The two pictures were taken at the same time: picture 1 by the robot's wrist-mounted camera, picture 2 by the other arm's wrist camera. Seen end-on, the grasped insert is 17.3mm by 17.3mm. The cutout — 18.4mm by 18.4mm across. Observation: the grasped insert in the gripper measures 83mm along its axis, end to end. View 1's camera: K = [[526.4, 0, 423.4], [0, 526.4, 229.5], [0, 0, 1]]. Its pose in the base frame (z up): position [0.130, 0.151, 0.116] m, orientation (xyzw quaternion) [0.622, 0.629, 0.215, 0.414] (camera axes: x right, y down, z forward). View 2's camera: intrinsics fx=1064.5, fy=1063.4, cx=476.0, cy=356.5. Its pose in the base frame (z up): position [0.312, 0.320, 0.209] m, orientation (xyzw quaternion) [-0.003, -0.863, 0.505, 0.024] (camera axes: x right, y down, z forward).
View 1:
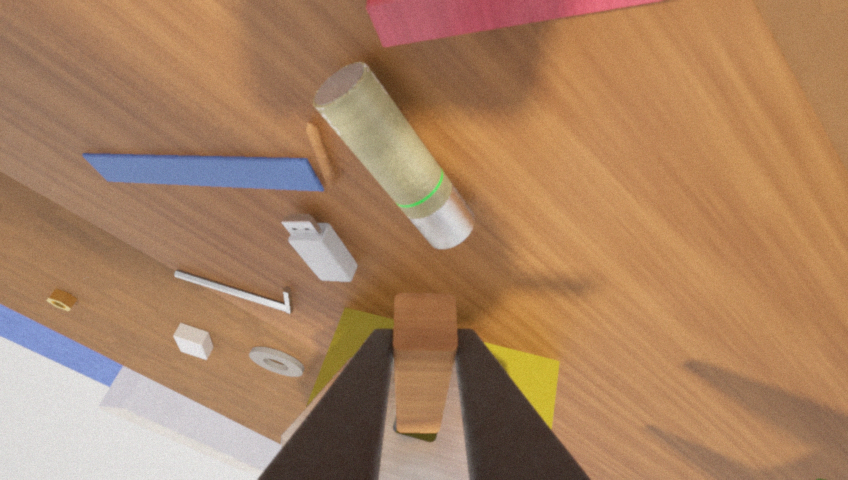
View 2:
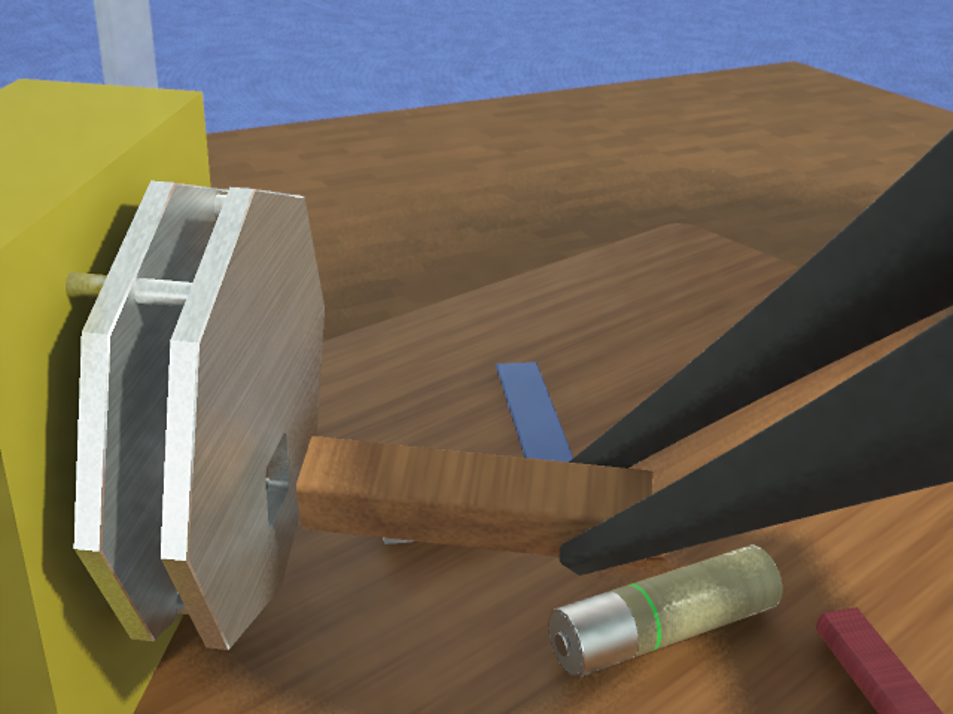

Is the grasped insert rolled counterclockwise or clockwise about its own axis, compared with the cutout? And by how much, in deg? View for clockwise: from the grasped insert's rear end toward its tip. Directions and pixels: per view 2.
Counterclockwise, 14.8°
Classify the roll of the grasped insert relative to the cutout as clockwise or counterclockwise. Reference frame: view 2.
Counterclockwise
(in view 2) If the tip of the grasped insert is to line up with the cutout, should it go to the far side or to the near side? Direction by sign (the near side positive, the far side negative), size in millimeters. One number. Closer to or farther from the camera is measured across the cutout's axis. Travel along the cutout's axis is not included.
0.0
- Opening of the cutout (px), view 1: (418, 415)
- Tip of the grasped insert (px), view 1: (418, 410)
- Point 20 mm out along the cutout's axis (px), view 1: (419, 400)
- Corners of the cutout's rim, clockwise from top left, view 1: (403, 388), (445, 399), (434, 443), (391, 431)
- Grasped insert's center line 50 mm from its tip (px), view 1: (422, 364)
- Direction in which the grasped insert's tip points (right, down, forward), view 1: [-0.03, 0.58, 0.82]
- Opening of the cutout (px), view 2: (277, 480)
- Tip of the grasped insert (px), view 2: (307, 482)
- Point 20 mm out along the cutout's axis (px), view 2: (358, 488)
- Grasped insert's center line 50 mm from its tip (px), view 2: (511, 504)
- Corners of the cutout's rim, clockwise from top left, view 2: (286, 428), (289, 488), (269, 533), (264, 471)
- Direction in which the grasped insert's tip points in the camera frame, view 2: [-0.99, -0.09, 0.09]
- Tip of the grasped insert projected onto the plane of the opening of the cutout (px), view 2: (277, 479)
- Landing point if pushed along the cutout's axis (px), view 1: (418, 415)
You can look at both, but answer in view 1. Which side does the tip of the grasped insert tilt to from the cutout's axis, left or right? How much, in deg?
Left, 0.5°
